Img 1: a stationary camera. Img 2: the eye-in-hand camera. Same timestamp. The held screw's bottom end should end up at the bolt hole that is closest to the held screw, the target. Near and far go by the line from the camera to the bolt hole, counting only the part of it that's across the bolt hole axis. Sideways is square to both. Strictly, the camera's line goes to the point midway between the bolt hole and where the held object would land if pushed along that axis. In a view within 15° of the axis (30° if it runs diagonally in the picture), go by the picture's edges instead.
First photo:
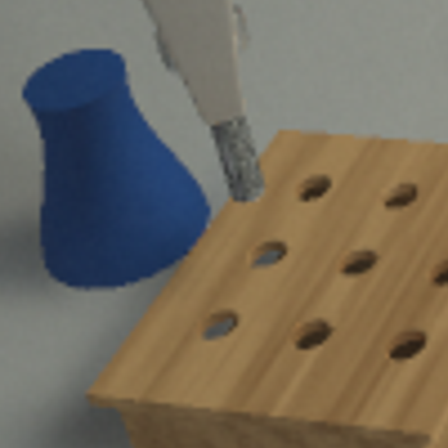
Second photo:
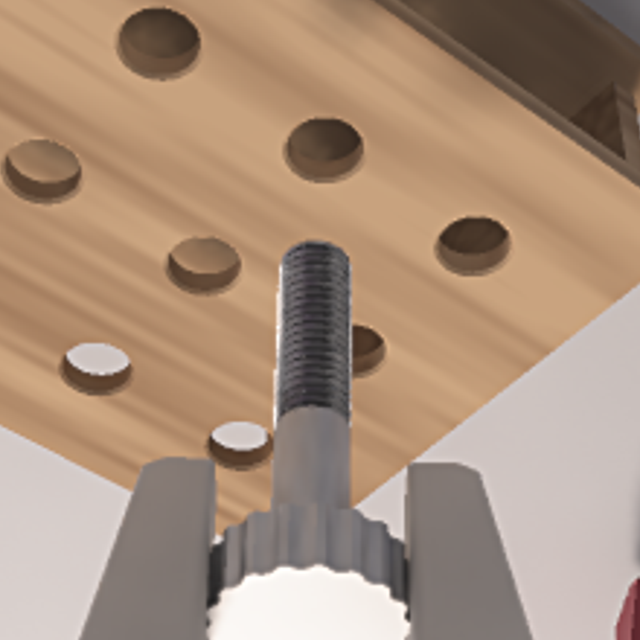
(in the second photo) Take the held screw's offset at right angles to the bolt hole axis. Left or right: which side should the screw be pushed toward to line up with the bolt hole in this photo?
right
